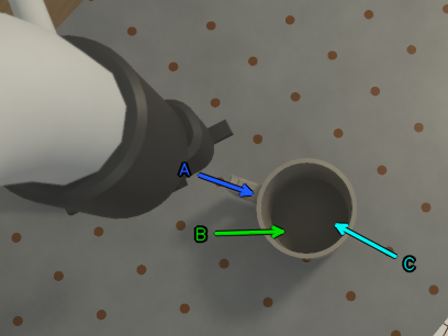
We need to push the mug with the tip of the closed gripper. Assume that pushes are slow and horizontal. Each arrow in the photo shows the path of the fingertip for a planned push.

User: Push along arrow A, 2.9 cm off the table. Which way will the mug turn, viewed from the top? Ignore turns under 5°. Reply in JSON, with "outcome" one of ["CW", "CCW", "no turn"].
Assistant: {"outcome": "no turn"}
